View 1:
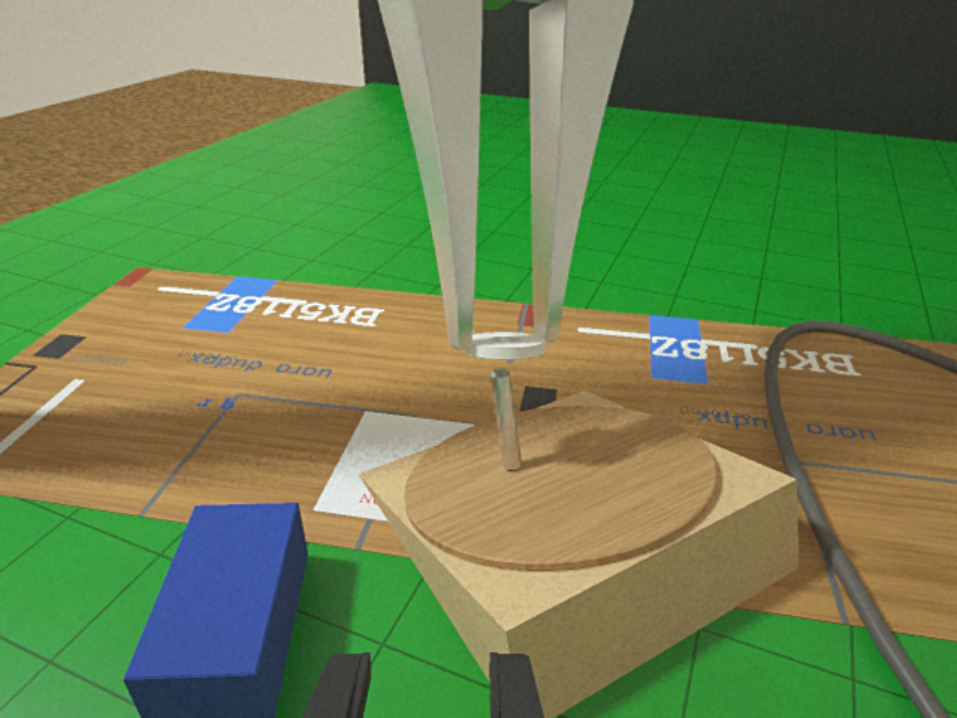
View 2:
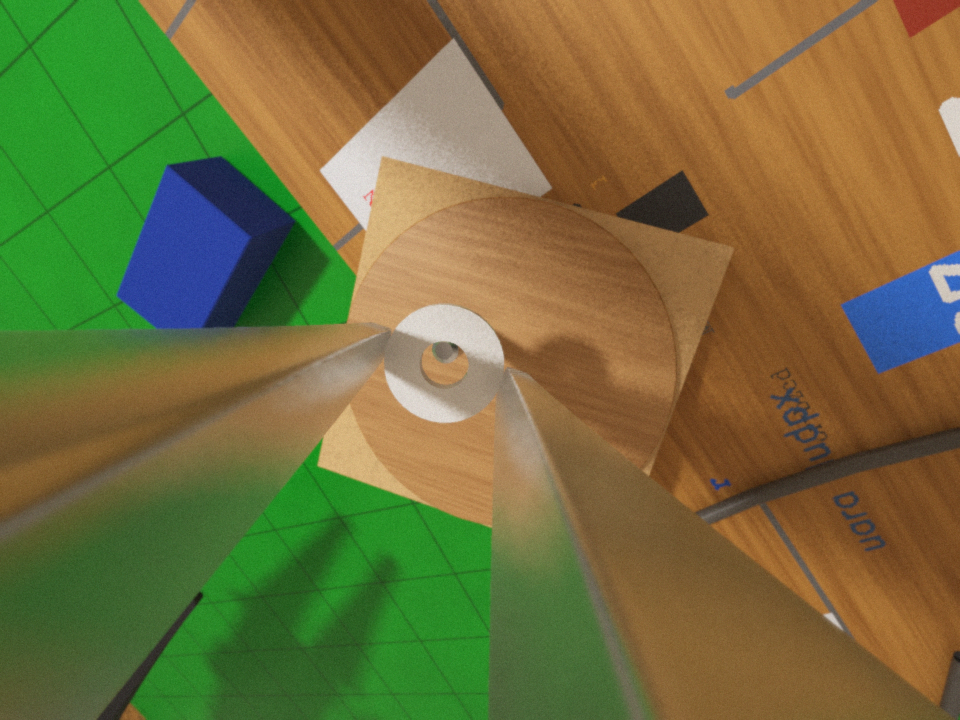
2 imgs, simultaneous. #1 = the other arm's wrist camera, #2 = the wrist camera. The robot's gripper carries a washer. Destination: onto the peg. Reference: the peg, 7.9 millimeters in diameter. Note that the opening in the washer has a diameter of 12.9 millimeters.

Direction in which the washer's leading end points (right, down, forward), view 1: [0.00, 0.98, 0.21]
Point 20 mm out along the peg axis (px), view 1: (492, 322)
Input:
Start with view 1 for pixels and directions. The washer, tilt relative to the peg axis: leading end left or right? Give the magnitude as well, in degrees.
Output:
Left, 8°
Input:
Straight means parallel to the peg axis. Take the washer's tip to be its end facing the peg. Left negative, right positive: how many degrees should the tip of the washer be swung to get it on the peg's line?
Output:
8°
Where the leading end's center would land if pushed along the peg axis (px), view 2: (452, 356)
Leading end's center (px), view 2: (445, 361)
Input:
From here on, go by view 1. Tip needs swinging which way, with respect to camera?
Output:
Away from the camera.
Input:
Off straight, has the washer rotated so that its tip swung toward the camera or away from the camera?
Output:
Toward the camera
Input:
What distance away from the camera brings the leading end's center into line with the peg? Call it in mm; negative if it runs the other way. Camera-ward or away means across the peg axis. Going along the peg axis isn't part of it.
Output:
-0.6
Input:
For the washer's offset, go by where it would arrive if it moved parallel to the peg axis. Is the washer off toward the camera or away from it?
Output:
away
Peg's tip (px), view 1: (499, 370)
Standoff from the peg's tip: 7.5 mm
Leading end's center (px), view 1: (504, 351)
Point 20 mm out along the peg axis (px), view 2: (422, 364)
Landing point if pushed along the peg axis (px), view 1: (506, 369)
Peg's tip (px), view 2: (443, 350)
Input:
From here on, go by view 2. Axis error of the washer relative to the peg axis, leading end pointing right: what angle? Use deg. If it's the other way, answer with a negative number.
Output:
-11
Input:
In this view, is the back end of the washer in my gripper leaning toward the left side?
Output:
No
